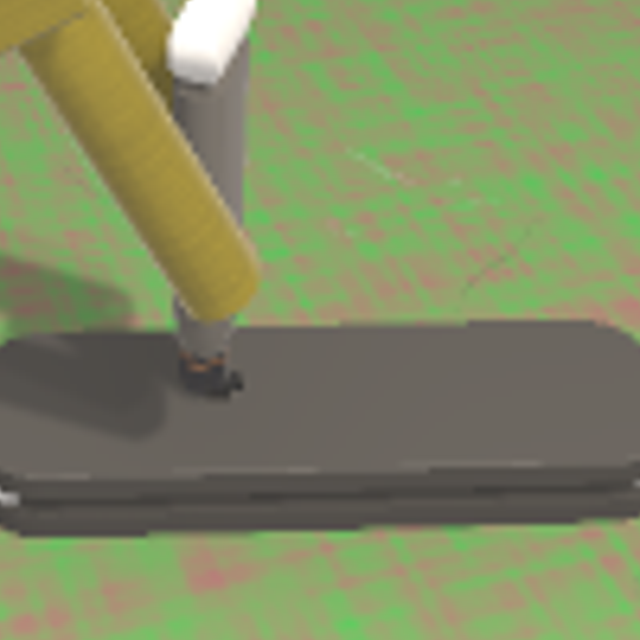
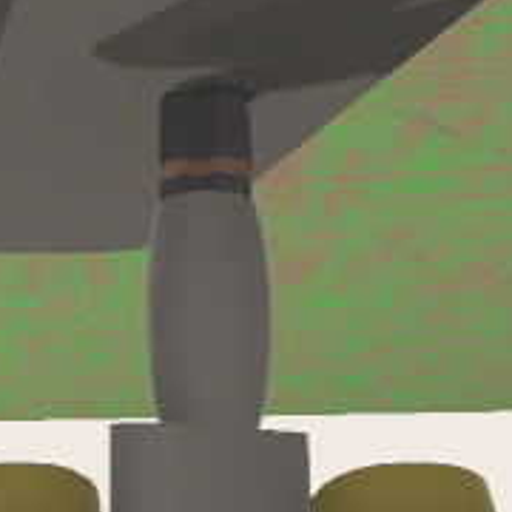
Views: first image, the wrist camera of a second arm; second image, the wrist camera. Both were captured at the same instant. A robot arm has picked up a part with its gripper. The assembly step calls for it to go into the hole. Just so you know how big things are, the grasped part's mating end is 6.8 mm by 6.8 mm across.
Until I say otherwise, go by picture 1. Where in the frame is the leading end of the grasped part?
(203, 379)
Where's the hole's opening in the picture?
(216, 381)
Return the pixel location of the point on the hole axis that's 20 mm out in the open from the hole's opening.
(219, 278)
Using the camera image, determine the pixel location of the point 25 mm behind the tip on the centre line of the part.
(206, 252)
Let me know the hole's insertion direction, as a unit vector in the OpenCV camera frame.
[0.00, 0.83, 0.56]
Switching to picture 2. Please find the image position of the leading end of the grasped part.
(204, 106)
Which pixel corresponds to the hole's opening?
(209, 97)
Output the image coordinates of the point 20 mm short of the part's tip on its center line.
(208, 349)
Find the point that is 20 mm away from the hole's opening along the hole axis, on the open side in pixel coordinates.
(222, 335)
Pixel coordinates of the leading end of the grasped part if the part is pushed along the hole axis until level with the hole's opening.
(203, 90)
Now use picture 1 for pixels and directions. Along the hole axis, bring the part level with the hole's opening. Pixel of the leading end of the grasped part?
(202, 386)
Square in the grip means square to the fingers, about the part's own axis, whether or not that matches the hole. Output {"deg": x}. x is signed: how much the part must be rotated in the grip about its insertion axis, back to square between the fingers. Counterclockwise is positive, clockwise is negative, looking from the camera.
{"deg": 22}
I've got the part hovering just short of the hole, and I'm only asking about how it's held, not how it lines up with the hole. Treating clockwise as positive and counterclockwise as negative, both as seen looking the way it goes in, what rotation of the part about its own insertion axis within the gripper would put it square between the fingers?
-22°
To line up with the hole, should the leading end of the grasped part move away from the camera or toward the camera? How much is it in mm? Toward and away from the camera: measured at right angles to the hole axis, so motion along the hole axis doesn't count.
Away, 1.2 mm
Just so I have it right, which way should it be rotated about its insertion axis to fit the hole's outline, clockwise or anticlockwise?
Anticlockwise
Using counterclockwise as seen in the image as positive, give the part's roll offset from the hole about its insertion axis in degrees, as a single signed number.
-22
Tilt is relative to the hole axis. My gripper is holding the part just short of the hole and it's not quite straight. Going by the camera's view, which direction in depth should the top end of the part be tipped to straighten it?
Away from the camera
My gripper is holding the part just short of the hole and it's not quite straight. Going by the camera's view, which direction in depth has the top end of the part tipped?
Toward the camera
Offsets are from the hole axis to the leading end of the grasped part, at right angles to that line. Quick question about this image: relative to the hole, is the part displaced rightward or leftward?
It's displaced leftward.
